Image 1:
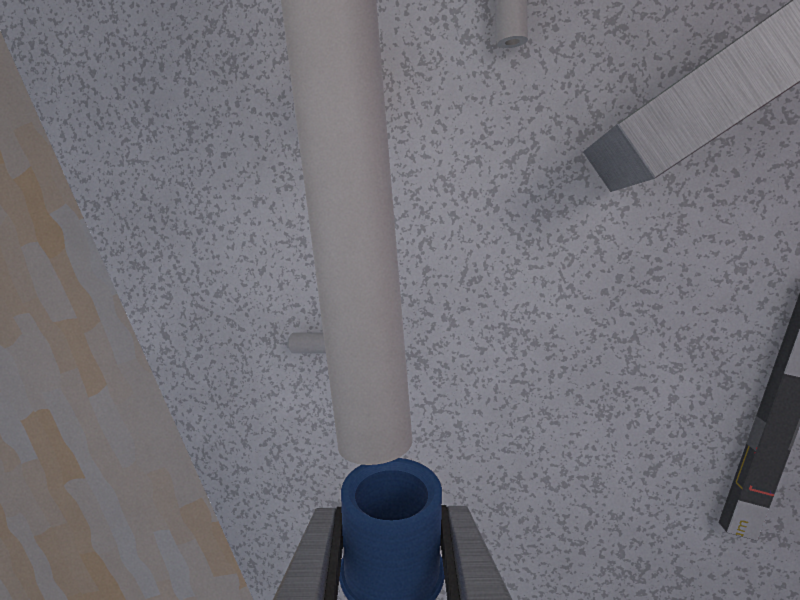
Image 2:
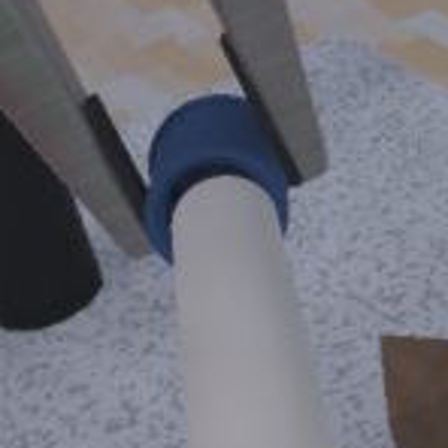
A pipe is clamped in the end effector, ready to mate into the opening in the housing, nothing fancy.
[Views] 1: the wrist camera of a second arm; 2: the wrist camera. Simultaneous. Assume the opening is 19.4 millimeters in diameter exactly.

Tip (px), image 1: [375, 442]
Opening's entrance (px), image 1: [391, 488]
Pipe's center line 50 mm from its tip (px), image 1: [354, 240]
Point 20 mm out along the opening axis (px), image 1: [391, 421]
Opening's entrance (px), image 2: [216, 215]
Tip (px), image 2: [225, 225]
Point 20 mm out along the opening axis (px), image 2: [212, 260]
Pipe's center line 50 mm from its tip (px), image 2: [247, 367]
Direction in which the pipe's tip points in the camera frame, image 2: [-0.17, -0.28, 0.95]
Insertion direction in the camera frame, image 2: [-0.08, -0.27, 0.96]
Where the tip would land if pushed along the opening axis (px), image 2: [227, 190]
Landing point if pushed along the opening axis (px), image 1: [376, 497]

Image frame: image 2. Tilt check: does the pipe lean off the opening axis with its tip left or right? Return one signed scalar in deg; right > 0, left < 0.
-5

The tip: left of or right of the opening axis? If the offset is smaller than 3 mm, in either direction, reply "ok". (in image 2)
ok

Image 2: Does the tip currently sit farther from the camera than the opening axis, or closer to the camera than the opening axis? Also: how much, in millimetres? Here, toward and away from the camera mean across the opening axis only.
Closer, 5.0 mm
